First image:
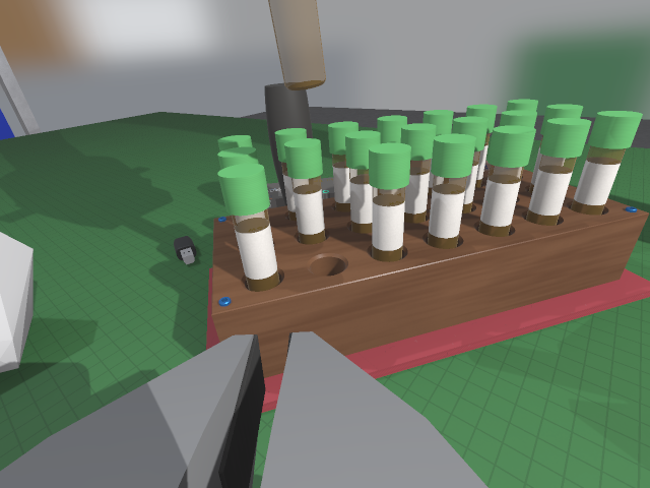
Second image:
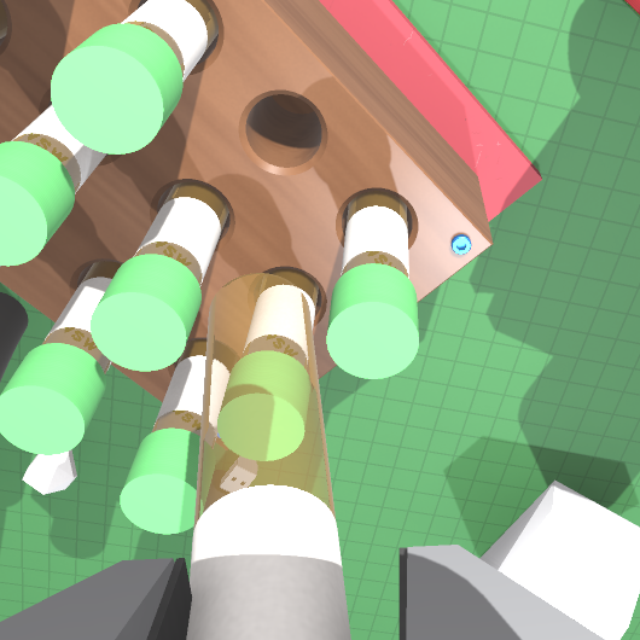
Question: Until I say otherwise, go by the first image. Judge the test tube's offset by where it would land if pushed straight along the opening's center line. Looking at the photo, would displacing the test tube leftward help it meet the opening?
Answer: No

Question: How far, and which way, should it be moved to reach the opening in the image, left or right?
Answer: 2.4 mm right

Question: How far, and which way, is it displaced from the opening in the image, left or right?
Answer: 2.4 mm left

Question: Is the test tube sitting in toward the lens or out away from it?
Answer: in

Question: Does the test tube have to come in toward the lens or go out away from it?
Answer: out

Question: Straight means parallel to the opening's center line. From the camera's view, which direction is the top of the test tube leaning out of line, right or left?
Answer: Left

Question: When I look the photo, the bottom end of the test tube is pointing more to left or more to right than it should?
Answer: right

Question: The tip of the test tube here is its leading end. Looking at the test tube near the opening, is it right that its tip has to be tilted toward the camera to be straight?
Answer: Yes
